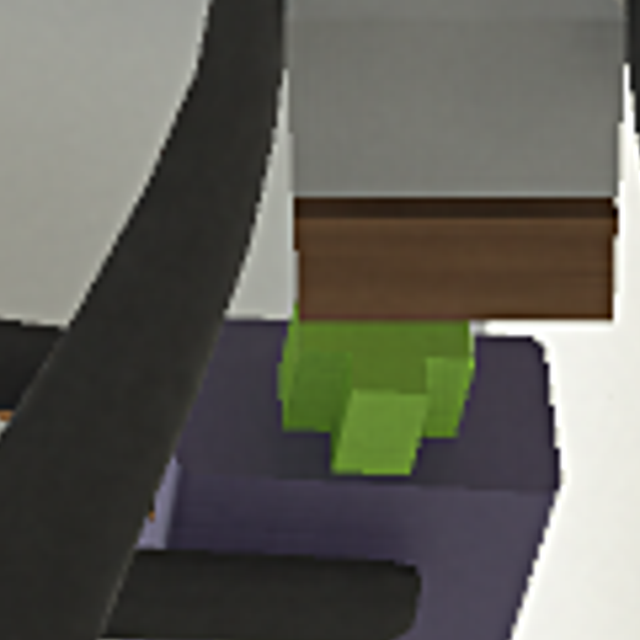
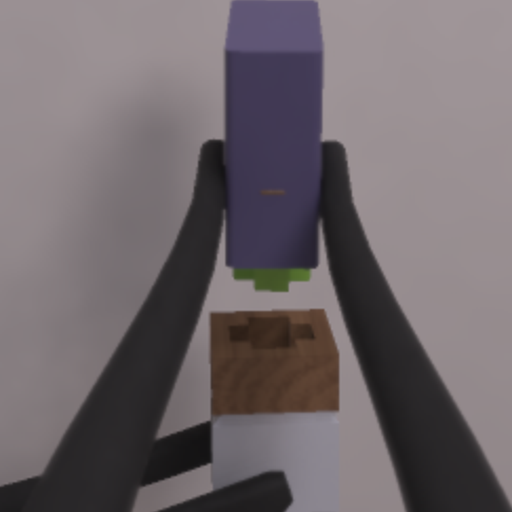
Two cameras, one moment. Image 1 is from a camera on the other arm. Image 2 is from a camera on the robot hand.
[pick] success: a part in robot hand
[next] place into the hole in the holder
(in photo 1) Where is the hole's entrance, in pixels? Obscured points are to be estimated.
(455, 204)

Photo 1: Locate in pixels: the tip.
(386, 325)

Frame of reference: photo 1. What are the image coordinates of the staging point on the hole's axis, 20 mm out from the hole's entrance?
(455, 435)

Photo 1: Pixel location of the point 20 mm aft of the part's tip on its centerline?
(332, 537)

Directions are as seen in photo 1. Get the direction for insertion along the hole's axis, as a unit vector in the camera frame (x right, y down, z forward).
[0.00, -0.82, -0.57]

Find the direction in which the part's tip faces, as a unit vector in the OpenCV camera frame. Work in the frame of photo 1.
[0.18, -0.81, -0.56]

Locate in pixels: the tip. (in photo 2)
(271, 273)

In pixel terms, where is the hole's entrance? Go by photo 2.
(271, 332)

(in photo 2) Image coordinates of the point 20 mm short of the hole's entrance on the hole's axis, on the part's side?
(270, 193)

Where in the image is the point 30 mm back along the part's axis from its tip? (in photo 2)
(273, 64)

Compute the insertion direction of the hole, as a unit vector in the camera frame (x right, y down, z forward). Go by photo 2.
[0.01, 0.99, 0.11]

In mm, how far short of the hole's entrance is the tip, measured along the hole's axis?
10.0 mm

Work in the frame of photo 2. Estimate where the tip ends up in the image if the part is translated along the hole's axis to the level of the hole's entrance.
(272, 343)

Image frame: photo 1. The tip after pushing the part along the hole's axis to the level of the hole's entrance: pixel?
(383, 206)

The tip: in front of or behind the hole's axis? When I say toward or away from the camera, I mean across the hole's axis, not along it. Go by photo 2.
In front

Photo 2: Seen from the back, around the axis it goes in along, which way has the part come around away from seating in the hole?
Clockwise

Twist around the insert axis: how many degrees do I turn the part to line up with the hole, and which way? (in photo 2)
4.3°, counterclockwise

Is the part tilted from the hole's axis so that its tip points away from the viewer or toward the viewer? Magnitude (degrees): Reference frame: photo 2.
Away, 10.4 degrees

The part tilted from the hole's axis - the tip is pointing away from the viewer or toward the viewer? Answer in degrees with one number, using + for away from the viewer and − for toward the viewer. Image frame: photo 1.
-0.3

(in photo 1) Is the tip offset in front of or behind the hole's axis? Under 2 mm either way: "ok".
ok

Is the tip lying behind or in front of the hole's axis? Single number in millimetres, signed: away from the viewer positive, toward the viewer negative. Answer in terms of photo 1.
-0.1
